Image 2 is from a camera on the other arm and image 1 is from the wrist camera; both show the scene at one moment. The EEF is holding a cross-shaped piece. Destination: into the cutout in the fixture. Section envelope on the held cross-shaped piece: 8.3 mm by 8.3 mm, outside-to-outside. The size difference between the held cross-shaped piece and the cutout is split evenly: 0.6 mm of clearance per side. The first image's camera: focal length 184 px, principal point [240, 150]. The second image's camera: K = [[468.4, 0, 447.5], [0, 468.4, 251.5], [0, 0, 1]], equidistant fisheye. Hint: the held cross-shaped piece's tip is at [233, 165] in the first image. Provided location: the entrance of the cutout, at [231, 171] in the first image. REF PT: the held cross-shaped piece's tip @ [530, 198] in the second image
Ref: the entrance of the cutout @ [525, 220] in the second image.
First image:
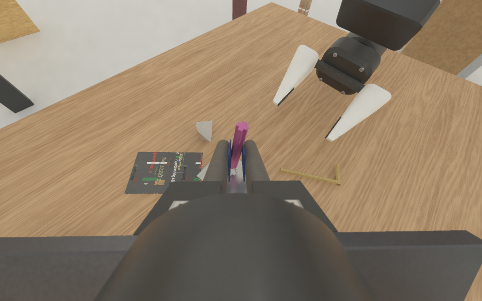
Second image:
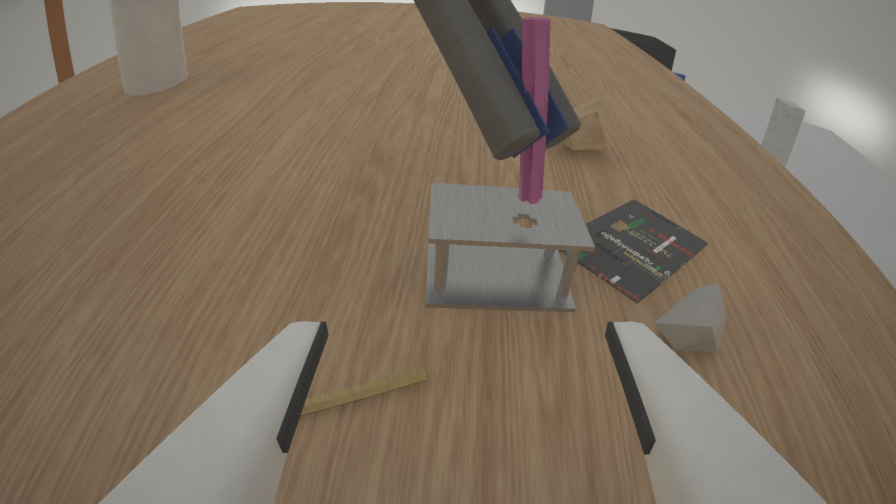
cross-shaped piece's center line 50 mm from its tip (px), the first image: [239, 139]
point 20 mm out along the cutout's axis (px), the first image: [232, 161]
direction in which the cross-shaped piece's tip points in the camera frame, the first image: [-0.13, 0.47, 0.87]
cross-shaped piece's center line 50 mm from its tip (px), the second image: [535, 68]
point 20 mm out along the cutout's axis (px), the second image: [533, 175]
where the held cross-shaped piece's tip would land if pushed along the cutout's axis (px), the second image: [525, 222]
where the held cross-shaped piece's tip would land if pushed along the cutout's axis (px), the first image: [232, 170]

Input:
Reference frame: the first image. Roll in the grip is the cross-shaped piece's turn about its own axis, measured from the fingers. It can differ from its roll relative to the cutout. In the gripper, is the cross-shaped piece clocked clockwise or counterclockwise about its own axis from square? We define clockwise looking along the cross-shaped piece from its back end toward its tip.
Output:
clockwise

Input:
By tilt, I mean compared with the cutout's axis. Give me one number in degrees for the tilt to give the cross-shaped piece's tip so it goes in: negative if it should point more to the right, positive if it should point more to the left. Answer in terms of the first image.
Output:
-5°

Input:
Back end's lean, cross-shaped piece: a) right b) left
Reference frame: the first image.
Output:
a

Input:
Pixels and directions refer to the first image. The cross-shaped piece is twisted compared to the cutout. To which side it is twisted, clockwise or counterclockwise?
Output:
Counterclockwise

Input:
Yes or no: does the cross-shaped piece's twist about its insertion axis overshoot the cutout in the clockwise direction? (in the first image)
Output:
No

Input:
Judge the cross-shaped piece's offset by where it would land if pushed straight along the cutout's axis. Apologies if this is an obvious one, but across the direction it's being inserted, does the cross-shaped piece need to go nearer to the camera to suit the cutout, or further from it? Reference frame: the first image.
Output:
nearer

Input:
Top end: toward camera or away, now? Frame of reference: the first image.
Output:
toward

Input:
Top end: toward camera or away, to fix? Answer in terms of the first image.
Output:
away
